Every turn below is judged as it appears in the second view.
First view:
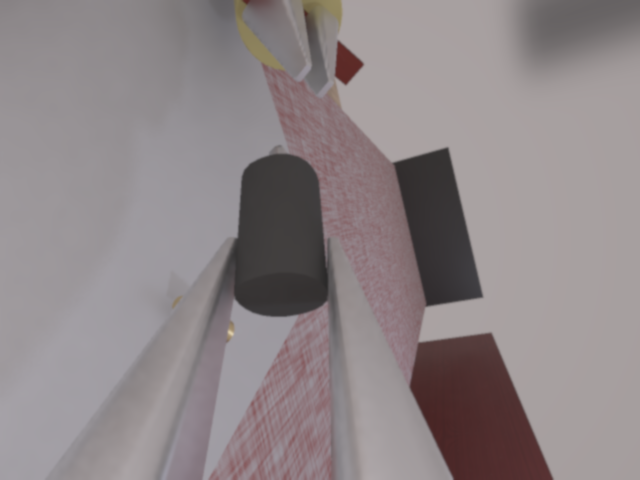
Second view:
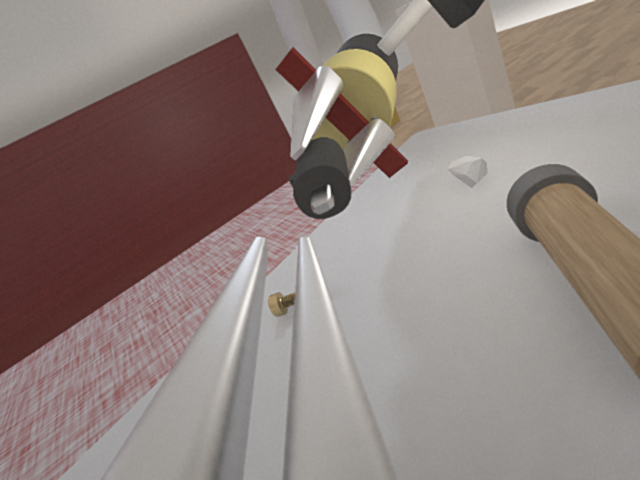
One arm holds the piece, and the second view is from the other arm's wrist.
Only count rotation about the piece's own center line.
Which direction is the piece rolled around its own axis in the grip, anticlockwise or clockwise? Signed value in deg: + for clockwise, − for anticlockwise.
22
